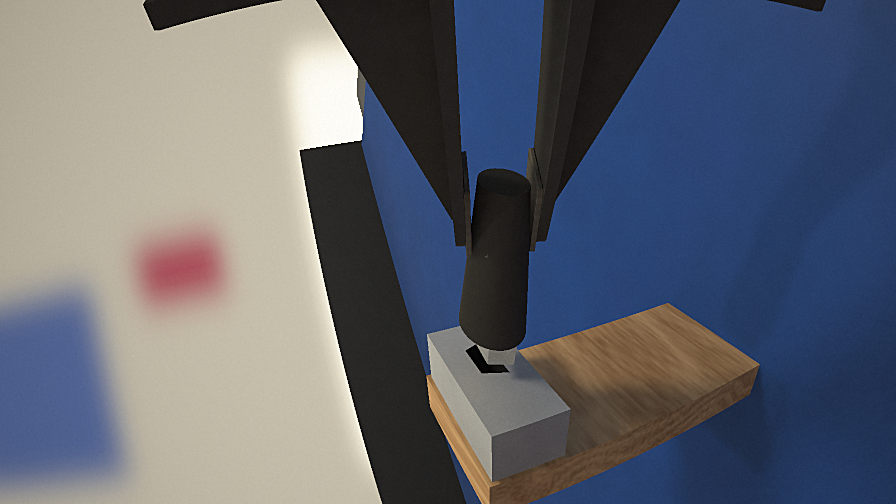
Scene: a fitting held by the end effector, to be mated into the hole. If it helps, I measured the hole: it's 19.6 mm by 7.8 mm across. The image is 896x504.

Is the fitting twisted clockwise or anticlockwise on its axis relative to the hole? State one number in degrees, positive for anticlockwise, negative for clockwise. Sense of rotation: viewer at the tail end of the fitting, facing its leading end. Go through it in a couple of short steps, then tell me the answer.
Across its leading end, its midline runs from (479, 350) to (499, 344)
Matched to the hole, that would run from (479, 350) to (499, 344)
So it's rolled about 0°
Answer: 0

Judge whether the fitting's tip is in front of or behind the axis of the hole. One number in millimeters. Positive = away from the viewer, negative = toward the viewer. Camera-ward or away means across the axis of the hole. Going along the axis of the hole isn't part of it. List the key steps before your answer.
Leading end at (489, 347), hole at (484, 358)
Gap along the axis ≈ 7.1 mm
Pushed straight in, it lands at (490, 366)
Its miss has a component of 8.1 px toward the viewer
Scale that way ≈ 1.93 px/mm
Offset = 8.1 / 1.93 = 4.2 mm
Answer: -4.2

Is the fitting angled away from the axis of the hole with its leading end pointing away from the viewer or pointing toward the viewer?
Away

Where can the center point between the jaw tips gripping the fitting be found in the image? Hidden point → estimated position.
(498, 232)

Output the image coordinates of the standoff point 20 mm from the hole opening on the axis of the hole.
(482, 302)

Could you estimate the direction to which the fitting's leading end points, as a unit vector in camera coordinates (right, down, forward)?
[-0.01, 0.81, 0.58]
